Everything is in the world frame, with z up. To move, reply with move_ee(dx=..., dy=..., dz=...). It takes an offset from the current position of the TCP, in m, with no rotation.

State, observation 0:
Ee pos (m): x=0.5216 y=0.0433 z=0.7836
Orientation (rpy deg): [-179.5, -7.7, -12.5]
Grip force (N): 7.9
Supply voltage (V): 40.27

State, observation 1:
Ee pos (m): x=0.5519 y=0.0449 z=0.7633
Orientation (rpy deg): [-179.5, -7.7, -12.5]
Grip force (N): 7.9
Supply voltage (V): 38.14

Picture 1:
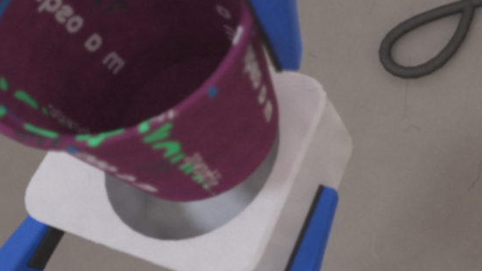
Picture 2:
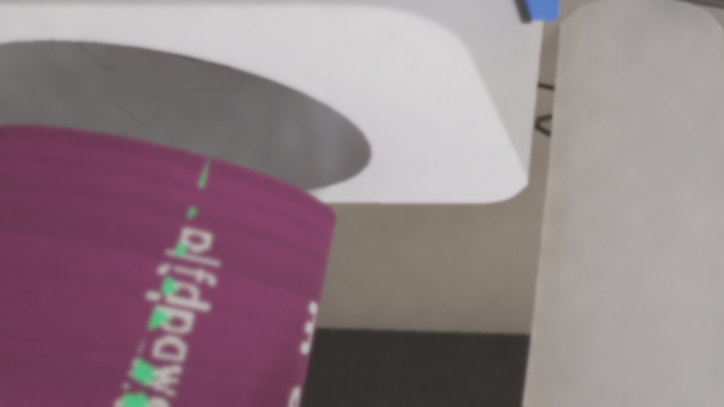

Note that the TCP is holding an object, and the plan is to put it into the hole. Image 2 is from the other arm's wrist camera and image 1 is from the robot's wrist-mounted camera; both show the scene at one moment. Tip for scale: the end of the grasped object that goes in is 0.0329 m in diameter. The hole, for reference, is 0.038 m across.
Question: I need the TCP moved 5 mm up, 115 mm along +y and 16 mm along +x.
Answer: move_ee(dx=0.0160, dy=0.1150, dz=0.0050)
